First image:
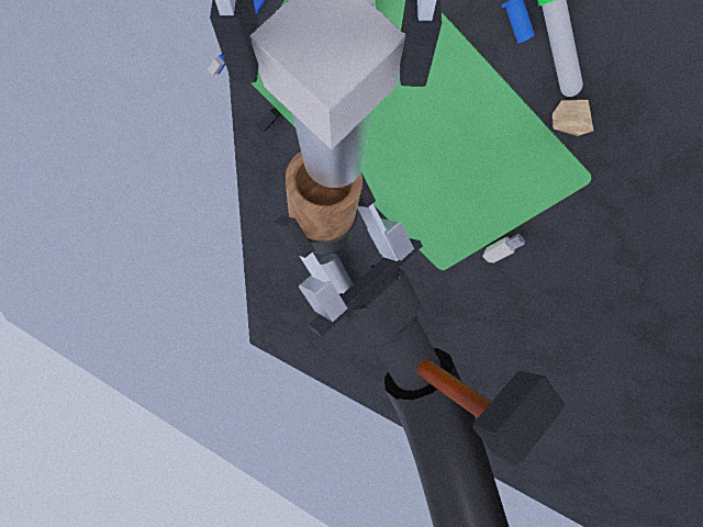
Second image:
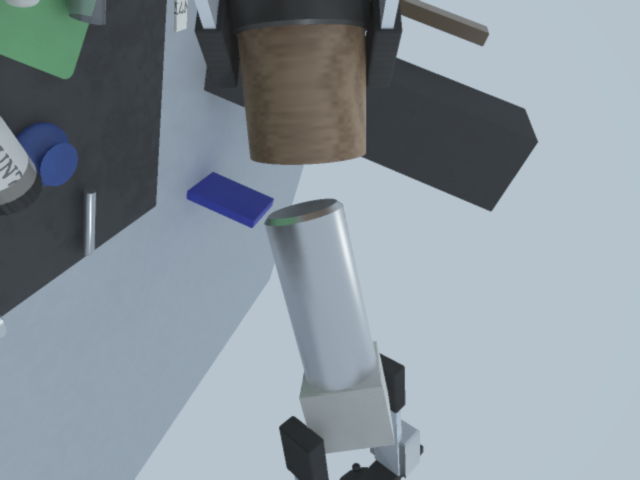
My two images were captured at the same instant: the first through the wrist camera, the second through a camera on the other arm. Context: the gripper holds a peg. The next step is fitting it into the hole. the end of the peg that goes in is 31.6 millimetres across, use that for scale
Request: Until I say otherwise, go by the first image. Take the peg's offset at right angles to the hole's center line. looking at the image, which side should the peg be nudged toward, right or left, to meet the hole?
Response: left

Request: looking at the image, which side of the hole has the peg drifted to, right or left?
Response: right

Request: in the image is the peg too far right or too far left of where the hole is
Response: too far right

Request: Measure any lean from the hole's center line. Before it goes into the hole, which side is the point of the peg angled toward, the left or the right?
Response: It's angled toward the right.

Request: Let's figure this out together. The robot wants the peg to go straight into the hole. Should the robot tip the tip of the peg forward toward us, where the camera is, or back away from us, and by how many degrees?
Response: Forward toward us, 11 degrees.

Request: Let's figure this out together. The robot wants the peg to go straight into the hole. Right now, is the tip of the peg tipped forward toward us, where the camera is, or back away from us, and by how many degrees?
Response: Back away from us, 11 degrees.
